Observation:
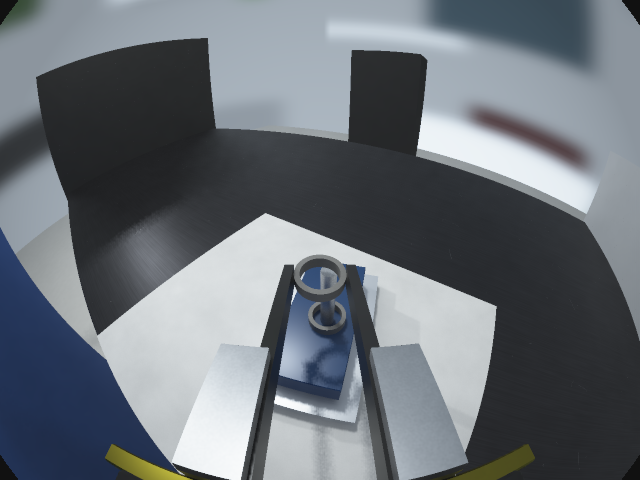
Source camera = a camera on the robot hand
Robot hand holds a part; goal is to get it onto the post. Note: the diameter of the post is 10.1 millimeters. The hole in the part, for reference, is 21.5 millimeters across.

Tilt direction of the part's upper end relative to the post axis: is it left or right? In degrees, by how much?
right, 1°
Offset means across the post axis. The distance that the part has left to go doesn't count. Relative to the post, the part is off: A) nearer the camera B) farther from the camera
A
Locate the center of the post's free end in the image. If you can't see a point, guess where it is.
(329, 270)
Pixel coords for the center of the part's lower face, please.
(319, 281)
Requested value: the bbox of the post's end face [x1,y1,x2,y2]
[320, 265, 337, 276]
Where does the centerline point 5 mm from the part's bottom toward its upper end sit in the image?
(320, 275)
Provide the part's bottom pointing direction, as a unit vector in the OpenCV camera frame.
[-0.02, 0.75, 0.66]
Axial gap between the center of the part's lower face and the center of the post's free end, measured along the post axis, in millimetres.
4 mm
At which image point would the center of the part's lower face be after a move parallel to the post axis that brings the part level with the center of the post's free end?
(319, 286)
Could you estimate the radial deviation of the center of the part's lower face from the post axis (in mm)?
13 mm
